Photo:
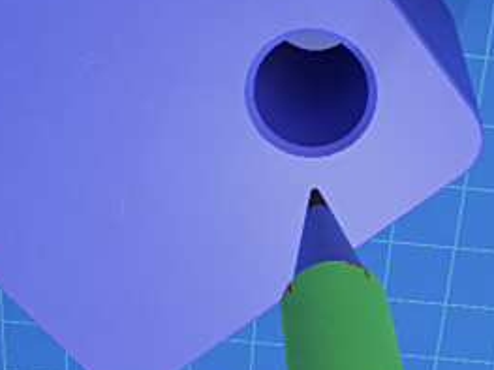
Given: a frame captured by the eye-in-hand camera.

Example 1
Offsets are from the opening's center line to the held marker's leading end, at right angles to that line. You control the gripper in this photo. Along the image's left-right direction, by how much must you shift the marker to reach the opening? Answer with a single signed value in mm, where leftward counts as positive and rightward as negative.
+1 mm
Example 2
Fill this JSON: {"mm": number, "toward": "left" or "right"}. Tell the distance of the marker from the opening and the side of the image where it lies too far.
{"mm": 1, "toward": "right"}
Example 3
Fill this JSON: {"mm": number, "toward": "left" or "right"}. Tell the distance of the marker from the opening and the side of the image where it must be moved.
{"mm": 1, "toward": "left"}
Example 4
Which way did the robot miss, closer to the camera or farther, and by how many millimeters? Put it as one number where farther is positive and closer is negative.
+12 mm
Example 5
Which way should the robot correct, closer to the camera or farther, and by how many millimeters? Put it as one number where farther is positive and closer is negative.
-12 mm
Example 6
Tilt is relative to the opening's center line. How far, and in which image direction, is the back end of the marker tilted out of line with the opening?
5° to the right
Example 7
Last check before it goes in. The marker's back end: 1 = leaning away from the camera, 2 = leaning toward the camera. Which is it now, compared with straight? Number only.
1
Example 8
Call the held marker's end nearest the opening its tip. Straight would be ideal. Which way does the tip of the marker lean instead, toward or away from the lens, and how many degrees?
Toward the lens, 3°
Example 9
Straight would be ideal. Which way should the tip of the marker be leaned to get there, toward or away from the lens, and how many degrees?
Away from the lens, 3°
